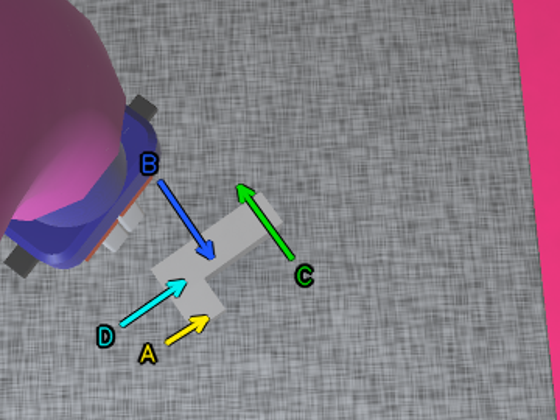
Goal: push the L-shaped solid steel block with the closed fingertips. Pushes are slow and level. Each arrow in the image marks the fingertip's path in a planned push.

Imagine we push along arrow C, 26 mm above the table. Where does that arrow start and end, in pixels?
From [291, 258] to [239, 187]

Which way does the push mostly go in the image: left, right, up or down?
up

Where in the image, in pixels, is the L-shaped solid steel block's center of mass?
[213, 261]

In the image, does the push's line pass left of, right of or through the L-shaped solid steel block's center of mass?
Right of it

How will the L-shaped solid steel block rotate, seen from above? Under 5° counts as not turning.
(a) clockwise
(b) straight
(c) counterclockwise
c
